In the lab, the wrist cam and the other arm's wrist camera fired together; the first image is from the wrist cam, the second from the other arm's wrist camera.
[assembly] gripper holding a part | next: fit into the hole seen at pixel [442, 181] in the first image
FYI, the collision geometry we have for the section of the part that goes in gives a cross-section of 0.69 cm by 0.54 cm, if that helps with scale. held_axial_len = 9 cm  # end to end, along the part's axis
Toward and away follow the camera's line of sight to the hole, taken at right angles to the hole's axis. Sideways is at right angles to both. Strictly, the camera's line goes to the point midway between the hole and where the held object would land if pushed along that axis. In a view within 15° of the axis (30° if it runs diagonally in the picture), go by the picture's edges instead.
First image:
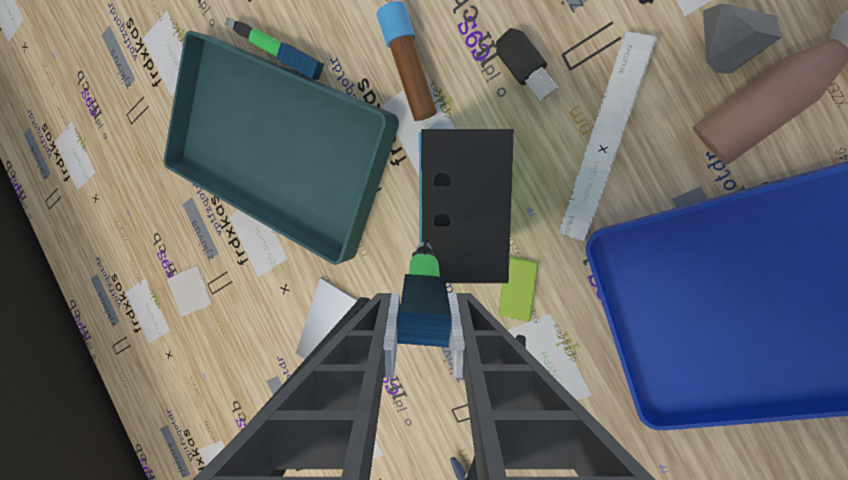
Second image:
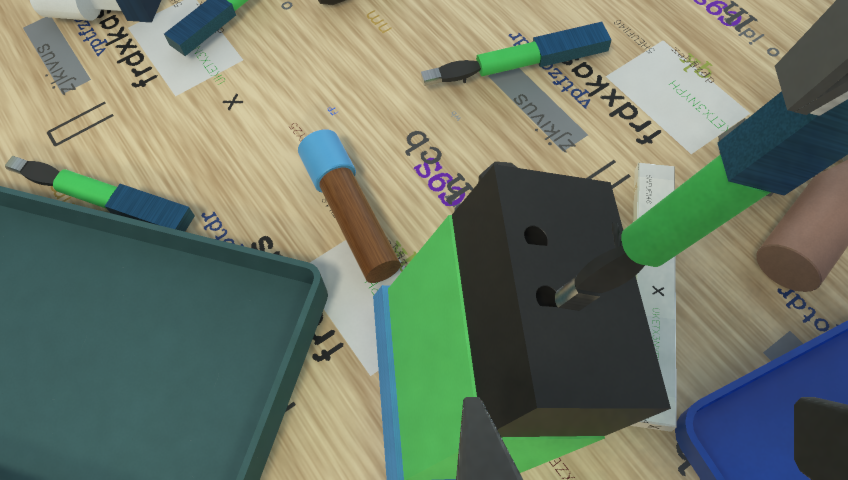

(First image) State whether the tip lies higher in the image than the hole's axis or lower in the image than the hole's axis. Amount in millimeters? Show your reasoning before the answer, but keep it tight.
Tip at x=423, y=250, hole at x=442, y=181
Gap along the axis ≈ 18.4 mm
Pushed straight in, it lands at x=423, y=241
Its miss has a component of 60.7 px toward the bottom of the picture
Scale that way ≈ 2.21 px/mm
Offset = 60.7 / 2.21 = 27.5 mm
=> 27.5 mm lower

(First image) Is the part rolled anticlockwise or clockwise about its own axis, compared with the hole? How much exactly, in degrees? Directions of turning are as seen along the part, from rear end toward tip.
5 degrees clockwise

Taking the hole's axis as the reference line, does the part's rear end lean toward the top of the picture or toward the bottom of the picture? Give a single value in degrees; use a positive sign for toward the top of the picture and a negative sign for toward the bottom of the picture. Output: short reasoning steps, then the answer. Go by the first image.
Tip at x=423, y=250
50 mm back along its center line: x=423, y=282
If it were straight, that would be at x=423, y=282
The difference has a component of 0.1 px toward the bottom of the picture
At about 3.08 px/mm, that's 0.1 / 3.08 = 0.0 mm
Its rear end leans asin(0.0 / 50) = 0° that way
=> 0
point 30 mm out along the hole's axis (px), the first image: x=445, y=185
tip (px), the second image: x=567, y=301
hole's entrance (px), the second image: x=536, y=237
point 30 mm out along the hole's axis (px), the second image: x=599, y=178
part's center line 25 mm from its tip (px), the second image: x=634, y=252
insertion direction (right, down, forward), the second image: [-0.38, 0.47, 0.80]
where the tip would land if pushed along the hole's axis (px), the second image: x=527, y=330

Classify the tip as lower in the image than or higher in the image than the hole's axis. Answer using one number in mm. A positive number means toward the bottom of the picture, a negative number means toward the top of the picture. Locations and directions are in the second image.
+17.1

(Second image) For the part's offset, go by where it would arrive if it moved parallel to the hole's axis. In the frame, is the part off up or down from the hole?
down

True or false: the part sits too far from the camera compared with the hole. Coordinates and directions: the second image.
False
